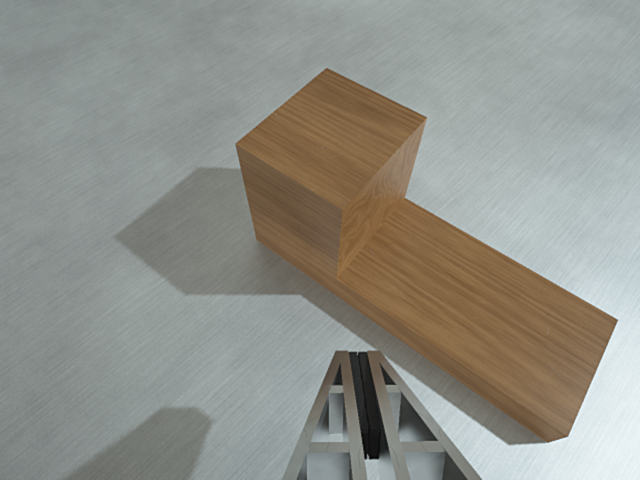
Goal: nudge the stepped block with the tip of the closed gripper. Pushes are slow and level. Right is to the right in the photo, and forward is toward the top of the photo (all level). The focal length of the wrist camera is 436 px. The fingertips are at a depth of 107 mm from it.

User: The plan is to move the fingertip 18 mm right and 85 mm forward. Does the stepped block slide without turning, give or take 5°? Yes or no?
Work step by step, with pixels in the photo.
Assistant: The push goes from [357, 363] to [396, 121].
In the photo, it goes mostly up.
The center of mass is at [377, 226]. Projected to the push's height, it's at [388, 172].
The push's line passes through the center of mass.
Pushing up, through the center of mass, slides it with almost no turn.
Answer: Yes

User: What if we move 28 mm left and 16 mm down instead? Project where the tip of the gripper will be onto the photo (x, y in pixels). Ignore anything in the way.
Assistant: [250, 380]

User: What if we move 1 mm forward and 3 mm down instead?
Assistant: [355, 364]

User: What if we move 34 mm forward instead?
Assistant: [351, 246]

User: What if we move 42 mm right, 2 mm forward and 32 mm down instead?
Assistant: [482, 388]

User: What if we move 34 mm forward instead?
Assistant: [351, 244]

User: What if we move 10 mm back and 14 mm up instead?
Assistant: [364, 392]

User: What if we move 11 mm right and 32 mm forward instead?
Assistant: [391, 251]
